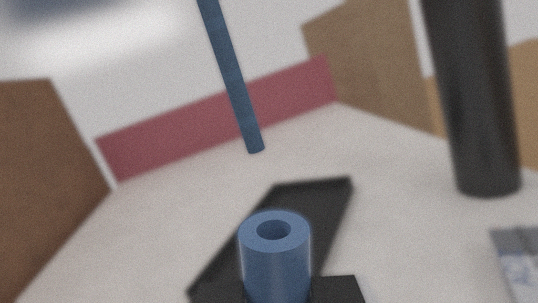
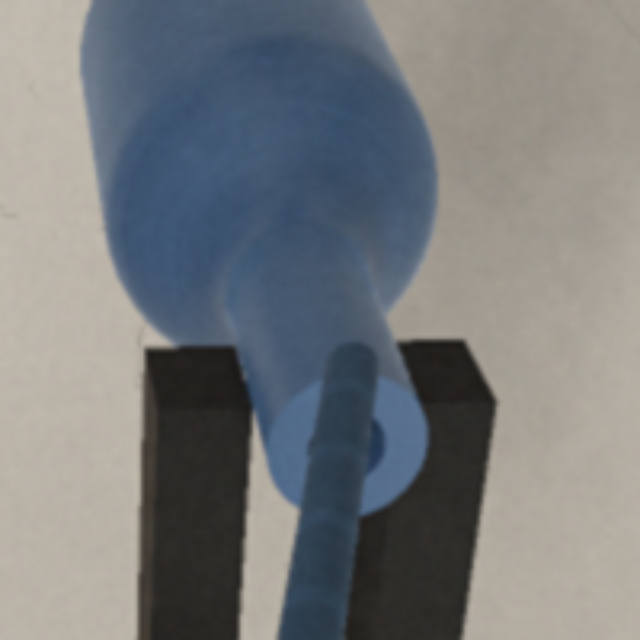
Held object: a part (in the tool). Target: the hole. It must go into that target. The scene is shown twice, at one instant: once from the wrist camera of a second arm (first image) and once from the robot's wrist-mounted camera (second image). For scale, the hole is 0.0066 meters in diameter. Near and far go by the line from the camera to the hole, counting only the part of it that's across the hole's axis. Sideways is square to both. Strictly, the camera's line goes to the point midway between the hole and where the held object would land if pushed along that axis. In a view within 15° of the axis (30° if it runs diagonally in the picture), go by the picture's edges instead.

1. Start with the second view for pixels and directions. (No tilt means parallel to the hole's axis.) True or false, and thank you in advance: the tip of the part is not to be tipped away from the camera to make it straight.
True
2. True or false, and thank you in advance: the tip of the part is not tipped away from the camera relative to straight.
False
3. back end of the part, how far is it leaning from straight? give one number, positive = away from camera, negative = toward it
-5°
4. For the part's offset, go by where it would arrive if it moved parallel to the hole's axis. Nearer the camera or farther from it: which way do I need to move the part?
Farther from it.
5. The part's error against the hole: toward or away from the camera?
Toward
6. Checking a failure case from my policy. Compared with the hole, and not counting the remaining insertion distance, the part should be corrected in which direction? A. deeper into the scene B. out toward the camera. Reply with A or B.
A
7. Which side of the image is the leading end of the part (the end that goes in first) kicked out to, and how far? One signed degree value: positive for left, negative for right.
-12°
